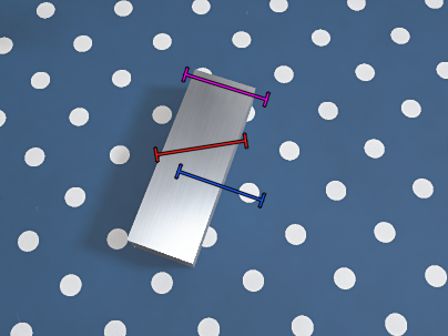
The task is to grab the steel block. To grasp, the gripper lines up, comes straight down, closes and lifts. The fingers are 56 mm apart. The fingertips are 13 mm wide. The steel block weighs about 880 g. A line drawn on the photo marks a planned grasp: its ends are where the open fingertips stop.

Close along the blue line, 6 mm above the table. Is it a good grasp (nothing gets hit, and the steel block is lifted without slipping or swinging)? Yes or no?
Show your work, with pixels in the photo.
Open fingertips: [178, 171] and [262, 200]
Way in: a finger hits the steel block at [163, 169].
Answer: No
